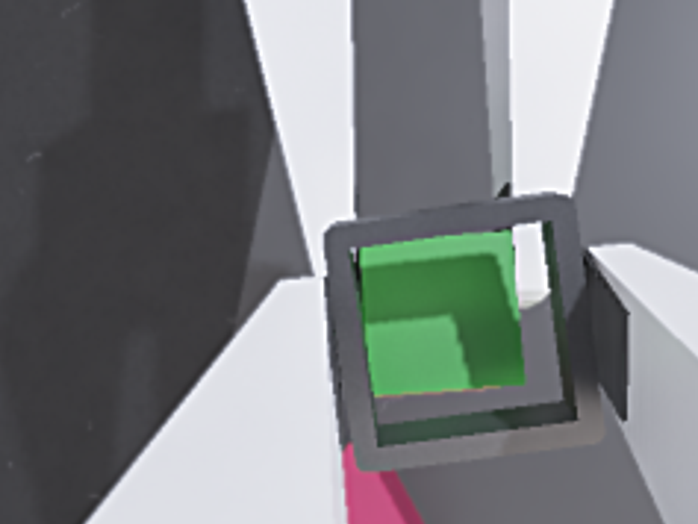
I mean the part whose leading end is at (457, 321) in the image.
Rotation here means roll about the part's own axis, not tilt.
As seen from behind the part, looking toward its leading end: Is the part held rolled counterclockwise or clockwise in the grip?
counterclockwise
